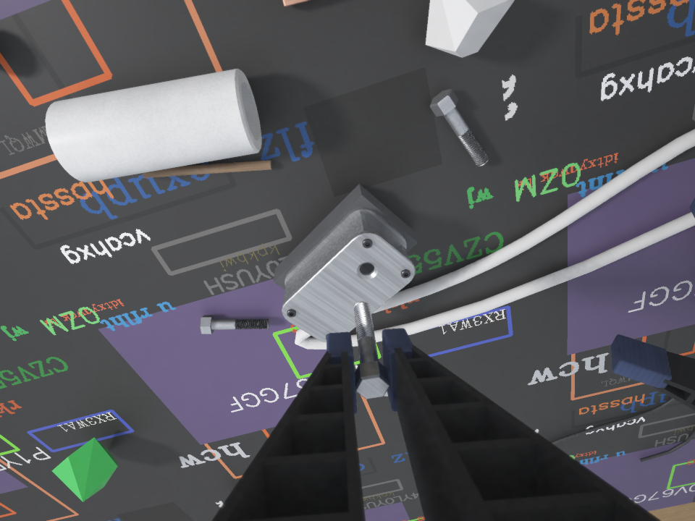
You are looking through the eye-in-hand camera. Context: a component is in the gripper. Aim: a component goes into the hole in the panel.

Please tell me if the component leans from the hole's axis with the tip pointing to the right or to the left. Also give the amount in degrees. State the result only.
0 degrees
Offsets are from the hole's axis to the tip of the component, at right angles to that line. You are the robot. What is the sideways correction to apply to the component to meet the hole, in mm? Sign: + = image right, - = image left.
+4.3 mm
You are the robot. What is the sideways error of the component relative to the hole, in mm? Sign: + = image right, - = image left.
-4.3 mm
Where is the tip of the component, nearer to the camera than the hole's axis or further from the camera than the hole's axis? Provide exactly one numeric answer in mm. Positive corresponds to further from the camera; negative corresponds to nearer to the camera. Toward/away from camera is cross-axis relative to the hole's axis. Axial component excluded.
-6.7
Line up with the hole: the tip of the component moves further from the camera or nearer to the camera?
further
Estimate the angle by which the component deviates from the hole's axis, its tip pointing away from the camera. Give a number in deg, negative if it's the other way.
+1
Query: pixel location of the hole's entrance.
(367, 270)
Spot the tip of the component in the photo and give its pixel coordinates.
(362, 307)
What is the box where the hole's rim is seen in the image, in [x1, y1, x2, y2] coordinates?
[359, 264, 374, 277]
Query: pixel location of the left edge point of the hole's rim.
(359, 272)
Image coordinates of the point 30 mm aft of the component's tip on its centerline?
(370, 370)
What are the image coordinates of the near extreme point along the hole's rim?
(366, 264)
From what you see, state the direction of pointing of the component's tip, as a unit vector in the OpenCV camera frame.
[-0.05, -0.54, 0.84]
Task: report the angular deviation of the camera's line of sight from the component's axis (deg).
39 degrees
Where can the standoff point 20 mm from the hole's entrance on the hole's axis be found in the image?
(372, 300)
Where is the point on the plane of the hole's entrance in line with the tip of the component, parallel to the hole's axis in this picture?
(355, 259)
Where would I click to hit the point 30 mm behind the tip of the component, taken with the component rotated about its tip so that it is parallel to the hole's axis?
(371, 372)
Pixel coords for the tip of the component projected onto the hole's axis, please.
(375, 319)
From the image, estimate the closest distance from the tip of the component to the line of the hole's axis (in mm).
8.0 mm
